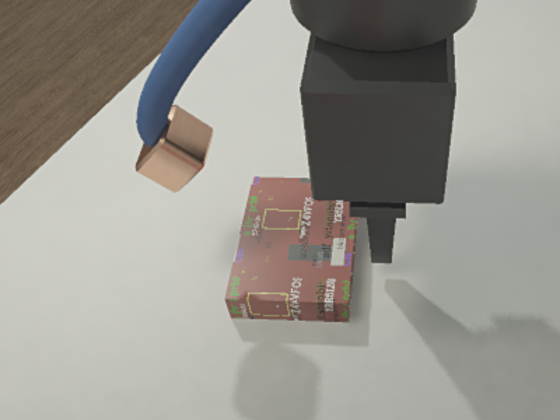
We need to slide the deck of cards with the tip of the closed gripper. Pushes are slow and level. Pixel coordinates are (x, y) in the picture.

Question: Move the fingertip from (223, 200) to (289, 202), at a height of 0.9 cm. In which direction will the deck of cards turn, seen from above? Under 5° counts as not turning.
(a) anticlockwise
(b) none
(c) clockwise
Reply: c

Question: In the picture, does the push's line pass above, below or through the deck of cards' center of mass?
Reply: Above it

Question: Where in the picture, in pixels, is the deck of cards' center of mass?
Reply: (298, 245)
